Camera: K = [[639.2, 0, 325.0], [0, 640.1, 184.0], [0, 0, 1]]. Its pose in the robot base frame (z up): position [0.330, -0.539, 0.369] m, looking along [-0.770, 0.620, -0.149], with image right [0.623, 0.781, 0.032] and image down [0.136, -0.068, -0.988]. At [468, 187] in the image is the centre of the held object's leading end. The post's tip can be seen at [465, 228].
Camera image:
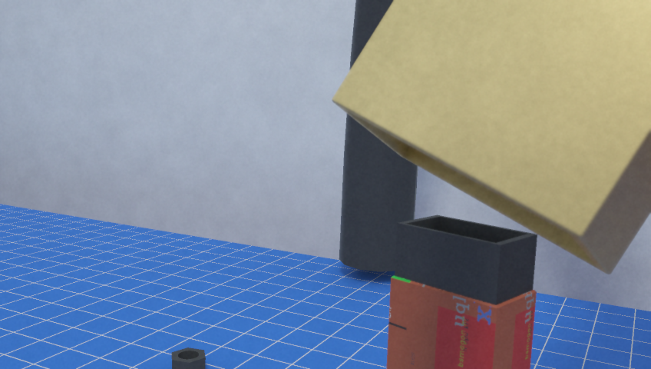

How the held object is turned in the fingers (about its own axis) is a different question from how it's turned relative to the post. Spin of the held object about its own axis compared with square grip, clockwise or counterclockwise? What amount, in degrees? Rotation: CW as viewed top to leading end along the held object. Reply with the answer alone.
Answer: 23° counterclockwise
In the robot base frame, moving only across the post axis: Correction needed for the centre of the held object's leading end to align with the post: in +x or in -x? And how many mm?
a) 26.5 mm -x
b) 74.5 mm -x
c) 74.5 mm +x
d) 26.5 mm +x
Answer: b
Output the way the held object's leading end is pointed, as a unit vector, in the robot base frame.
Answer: [-0.24, -0.45, -0.86]
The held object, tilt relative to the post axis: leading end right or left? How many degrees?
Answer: 28° left
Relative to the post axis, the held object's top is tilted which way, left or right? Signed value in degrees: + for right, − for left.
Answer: +28
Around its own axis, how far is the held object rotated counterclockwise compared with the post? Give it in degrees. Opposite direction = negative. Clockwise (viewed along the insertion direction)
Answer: +7
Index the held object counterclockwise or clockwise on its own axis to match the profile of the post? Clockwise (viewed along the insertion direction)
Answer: Clockwise
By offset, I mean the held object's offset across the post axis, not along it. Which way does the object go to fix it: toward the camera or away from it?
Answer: Away from the camera, 119.7 mm.
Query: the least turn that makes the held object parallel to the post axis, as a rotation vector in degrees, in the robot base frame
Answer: [27, -15, 0]
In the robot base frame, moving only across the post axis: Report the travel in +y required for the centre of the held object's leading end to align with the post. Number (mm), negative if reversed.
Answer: +93.7
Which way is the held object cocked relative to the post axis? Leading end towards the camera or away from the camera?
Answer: Towards
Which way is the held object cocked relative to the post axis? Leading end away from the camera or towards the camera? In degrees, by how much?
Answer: 13° towards
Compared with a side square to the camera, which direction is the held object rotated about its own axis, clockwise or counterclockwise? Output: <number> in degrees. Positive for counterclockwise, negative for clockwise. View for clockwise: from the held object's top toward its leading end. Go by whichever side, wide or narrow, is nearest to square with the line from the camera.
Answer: -24
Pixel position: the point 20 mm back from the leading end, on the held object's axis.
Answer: [531, 88]
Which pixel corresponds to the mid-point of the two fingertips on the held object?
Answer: [538, 79]
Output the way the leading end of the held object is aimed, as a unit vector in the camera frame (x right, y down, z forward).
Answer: [-0.53, 0.85, 0.03]
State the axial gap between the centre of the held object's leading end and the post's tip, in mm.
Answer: 32.2
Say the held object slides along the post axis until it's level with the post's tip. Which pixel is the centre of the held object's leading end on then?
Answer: [457, 364]
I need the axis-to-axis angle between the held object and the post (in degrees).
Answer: 31
